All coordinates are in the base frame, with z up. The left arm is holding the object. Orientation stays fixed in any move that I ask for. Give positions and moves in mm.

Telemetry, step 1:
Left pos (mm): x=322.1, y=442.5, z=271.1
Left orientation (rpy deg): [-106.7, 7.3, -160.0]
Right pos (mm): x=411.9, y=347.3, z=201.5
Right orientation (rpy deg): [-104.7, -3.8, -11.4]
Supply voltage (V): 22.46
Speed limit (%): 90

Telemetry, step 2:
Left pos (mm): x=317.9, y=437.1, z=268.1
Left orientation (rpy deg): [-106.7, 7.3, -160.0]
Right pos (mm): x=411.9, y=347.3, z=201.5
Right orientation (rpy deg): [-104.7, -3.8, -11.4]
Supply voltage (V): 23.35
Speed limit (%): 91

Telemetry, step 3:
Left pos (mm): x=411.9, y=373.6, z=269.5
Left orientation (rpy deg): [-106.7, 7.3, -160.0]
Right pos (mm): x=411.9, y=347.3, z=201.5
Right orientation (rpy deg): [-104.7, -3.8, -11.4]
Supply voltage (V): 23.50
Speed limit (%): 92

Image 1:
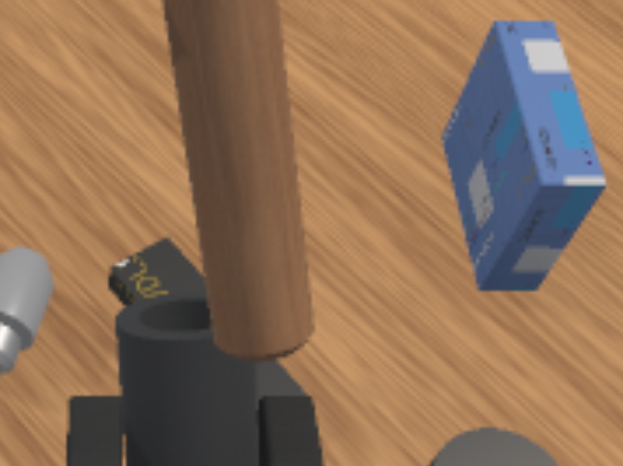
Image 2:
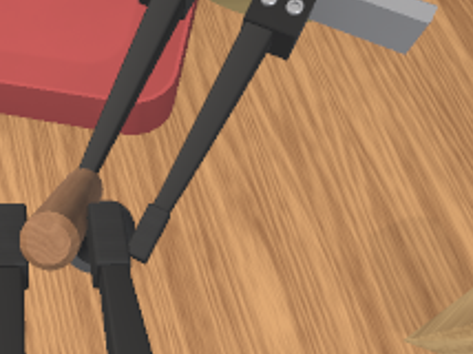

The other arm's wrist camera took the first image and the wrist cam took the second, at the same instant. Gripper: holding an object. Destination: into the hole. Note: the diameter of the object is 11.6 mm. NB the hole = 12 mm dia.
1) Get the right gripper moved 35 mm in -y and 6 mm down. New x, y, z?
x=411.9, y=312.3, z=195.5
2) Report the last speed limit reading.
92%
